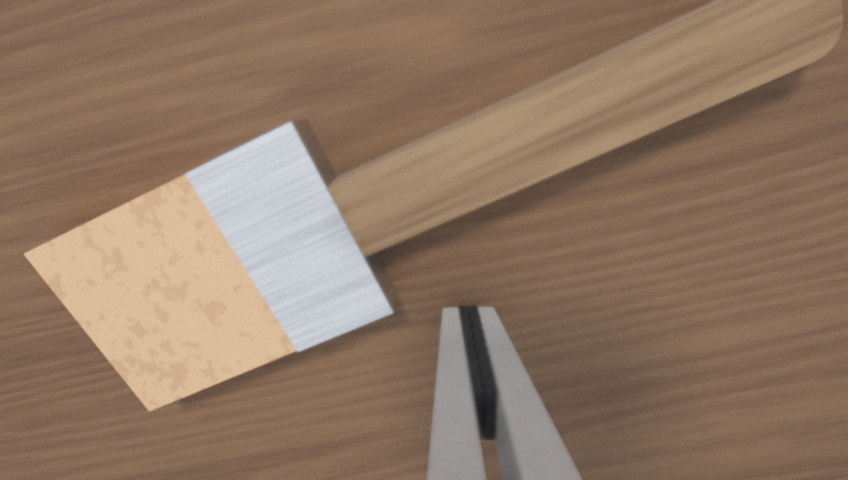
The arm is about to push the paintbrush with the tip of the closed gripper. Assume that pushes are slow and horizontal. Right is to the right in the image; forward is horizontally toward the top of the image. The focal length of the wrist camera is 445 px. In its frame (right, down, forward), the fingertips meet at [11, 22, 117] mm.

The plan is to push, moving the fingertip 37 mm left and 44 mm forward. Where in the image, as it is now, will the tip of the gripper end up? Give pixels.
[311, 156]

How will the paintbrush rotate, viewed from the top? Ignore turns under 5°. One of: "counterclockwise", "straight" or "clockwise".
counterclockwise

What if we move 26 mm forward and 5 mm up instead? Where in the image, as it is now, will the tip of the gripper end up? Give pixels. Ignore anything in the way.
[472, 237]
